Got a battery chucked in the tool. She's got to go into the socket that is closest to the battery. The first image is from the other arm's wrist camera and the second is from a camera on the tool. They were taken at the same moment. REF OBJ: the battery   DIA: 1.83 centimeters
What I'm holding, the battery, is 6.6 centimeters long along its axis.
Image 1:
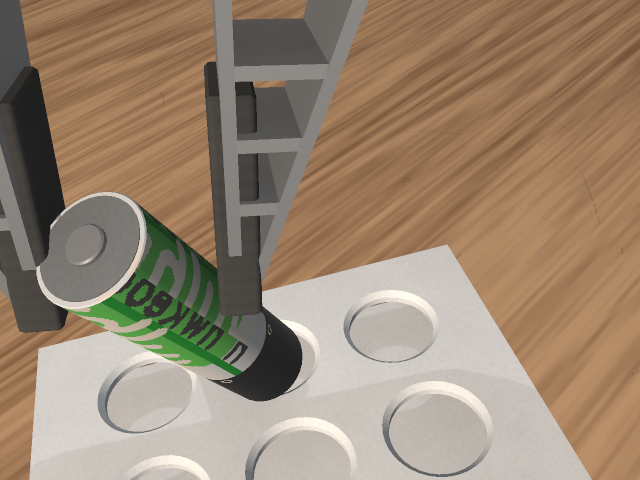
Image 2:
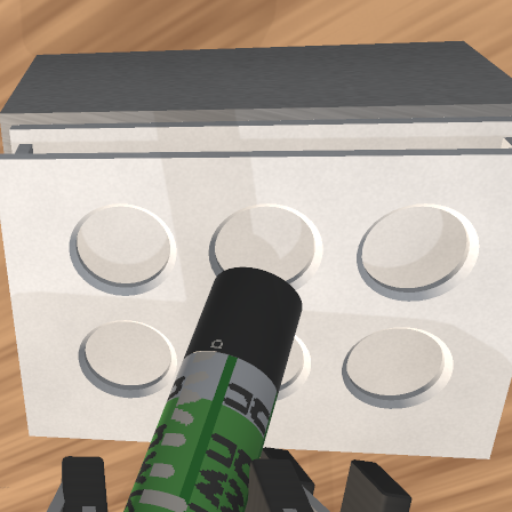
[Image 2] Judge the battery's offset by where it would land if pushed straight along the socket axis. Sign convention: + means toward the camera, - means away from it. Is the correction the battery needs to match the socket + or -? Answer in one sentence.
The correction is +.

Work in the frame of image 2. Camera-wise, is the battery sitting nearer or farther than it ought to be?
farther

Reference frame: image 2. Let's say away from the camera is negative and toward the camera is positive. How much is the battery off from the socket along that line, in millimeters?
-6 mm

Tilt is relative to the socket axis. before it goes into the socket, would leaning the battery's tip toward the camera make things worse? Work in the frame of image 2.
yes

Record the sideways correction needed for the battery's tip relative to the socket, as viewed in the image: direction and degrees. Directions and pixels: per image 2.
Left, 22°

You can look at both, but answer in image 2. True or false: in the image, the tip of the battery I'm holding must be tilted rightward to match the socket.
False

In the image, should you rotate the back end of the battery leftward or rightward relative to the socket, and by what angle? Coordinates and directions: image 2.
Rightward, 22°

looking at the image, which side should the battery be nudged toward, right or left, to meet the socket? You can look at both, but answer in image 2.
right

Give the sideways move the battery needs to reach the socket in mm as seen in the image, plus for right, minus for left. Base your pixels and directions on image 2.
+3 mm
